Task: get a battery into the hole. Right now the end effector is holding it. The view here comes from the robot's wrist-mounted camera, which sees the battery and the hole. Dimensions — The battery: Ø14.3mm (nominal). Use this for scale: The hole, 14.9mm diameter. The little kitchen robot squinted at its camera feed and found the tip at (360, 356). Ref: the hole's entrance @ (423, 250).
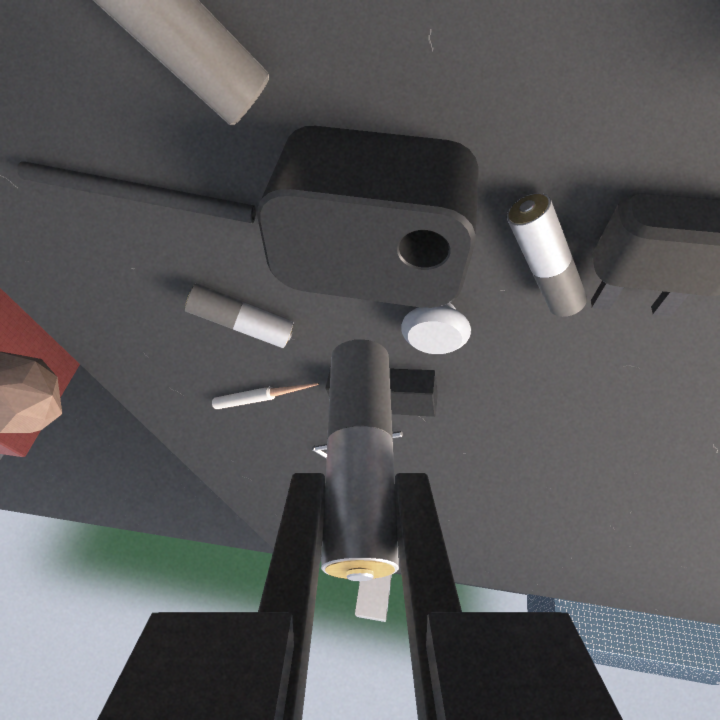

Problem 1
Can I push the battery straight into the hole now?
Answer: No. Swing the battery's back end 9° left and 5° away from the camera, pivoting on its tip. Move the battery 12.3 mm right and 1.4 mm away from the camera. Then guide it straight in.
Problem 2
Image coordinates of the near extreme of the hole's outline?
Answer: (427, 231)
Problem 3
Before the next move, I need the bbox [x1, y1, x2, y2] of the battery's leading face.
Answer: [331, 338, 388, 373]
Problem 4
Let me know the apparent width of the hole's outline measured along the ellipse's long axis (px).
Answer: 50 px
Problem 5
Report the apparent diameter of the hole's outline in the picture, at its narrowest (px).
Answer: 37 px
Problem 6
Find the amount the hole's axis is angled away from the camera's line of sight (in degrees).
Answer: 43°
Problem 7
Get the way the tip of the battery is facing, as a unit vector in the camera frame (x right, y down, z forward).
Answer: [0.00, -0.79, 0.61]
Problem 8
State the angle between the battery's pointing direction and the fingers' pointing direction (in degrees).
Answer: 34°
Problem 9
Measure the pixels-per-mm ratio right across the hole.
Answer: 3.4
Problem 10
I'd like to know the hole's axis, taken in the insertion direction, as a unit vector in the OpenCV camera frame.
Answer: [0.16, -0.82, 0.54]
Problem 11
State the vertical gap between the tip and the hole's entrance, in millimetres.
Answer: 42.1 mm
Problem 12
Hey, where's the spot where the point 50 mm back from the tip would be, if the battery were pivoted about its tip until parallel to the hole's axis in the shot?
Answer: (317, 571)
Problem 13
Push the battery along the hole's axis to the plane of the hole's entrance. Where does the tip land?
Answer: (383, 241)
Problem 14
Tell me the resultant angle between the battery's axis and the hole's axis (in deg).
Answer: 10°
